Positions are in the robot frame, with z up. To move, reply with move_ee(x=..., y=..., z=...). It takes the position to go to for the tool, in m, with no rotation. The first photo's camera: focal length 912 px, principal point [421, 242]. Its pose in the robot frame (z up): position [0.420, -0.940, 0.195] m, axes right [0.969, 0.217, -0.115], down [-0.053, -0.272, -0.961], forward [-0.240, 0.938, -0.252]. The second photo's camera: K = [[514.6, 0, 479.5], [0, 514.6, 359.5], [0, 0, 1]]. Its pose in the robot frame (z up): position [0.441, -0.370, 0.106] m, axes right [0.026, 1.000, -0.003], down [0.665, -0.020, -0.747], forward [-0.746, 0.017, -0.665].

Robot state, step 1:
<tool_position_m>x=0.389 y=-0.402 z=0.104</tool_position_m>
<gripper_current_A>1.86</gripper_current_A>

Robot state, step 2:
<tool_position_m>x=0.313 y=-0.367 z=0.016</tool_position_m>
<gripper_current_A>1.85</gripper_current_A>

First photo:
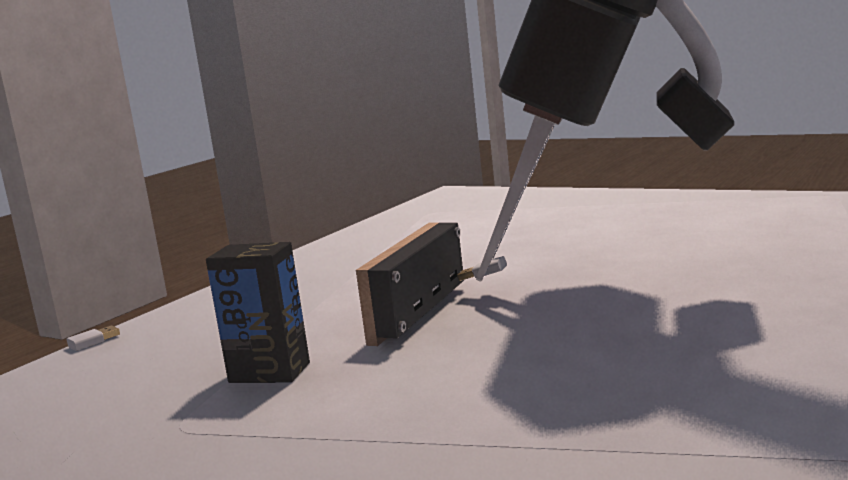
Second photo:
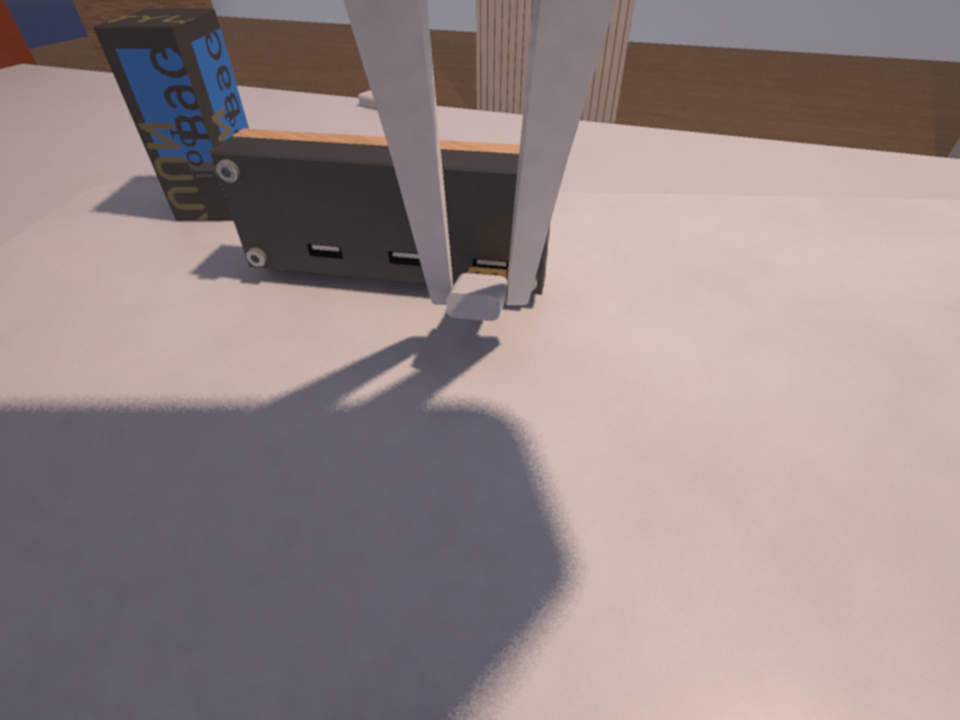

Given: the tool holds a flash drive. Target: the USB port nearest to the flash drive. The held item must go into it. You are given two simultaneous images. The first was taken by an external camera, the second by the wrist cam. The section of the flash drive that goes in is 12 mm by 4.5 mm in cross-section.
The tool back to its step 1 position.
move_ee(x=0.389, y=-0.402, z=0.104)
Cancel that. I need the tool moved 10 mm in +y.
move_ee(x=0.313, y=-0.357, z=0.016)
